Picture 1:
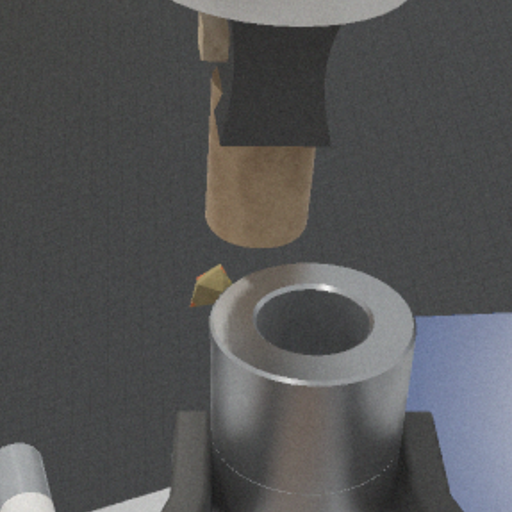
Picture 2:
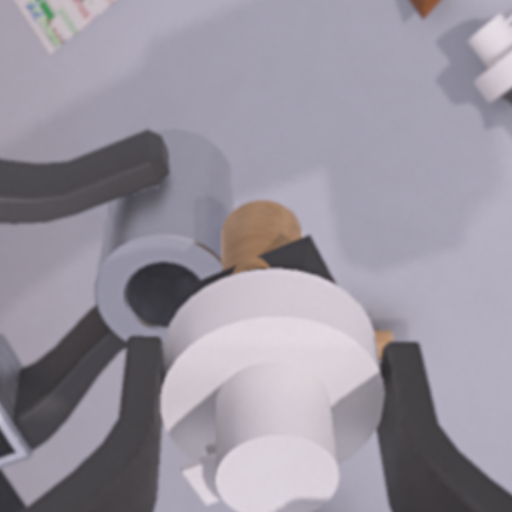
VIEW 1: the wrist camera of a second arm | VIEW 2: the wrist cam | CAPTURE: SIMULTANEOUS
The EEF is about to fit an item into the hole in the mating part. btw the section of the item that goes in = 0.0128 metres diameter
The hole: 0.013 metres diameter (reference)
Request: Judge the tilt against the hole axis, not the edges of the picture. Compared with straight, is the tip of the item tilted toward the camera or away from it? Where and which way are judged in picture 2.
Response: The tip is tilted 3.0° toward the camera.
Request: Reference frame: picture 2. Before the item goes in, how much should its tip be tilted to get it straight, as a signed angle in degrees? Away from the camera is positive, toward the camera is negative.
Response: +3.0°
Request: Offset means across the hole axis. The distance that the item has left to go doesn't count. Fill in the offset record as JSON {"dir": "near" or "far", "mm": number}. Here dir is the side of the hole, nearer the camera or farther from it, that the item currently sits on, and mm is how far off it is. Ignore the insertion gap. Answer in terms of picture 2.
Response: {"dir": "near", "mm": 13}
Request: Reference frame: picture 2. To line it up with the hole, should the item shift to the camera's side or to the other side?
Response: the other side
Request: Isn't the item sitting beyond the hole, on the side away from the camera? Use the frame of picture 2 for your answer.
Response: No
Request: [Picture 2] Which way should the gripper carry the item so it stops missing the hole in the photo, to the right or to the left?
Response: It should carry it to the left.
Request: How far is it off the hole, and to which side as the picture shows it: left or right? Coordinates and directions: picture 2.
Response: 16 mm to the right
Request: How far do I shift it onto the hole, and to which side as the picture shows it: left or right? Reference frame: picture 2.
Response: 16 mm to the left
